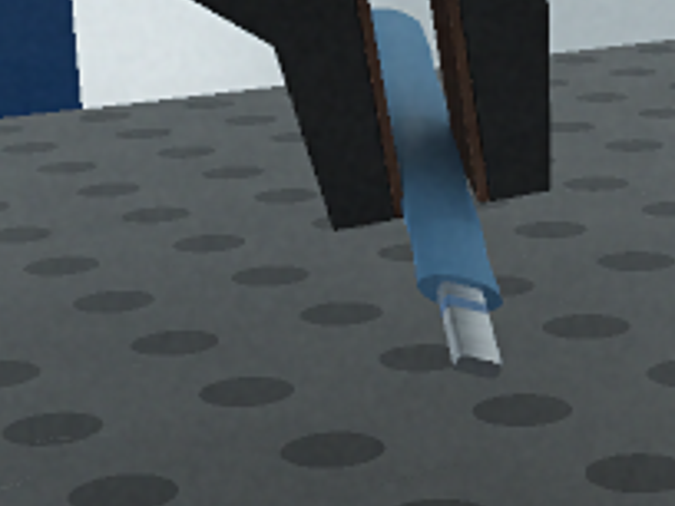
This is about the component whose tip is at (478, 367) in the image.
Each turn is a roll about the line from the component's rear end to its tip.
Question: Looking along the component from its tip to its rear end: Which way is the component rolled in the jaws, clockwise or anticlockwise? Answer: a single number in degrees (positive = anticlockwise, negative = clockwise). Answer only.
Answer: -26
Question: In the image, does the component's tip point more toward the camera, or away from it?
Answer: toward
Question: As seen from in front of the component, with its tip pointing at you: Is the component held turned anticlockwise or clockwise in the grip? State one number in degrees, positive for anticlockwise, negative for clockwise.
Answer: -26
